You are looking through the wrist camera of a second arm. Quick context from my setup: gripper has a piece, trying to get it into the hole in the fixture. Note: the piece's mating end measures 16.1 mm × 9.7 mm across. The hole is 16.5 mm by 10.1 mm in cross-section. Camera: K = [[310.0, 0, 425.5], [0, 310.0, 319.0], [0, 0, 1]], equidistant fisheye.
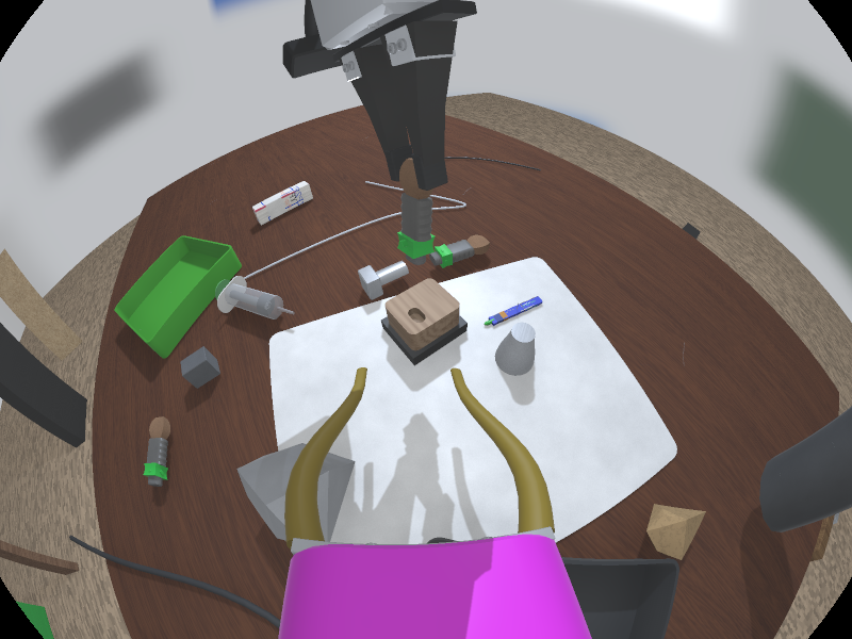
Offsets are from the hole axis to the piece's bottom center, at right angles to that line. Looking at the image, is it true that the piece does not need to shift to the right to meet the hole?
Yes
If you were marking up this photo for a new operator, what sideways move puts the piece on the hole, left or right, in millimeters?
Left, 3 mm
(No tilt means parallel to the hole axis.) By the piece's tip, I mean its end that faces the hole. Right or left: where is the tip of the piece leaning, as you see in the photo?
left
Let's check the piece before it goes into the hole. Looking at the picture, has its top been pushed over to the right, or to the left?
Right
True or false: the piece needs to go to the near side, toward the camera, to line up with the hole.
True
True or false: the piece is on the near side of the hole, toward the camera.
False
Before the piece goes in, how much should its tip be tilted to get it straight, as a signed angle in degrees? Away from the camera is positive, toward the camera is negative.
+11°
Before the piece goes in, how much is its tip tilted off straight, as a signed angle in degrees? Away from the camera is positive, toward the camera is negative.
-11°
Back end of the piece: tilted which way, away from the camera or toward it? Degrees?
Away from the camera, 11°
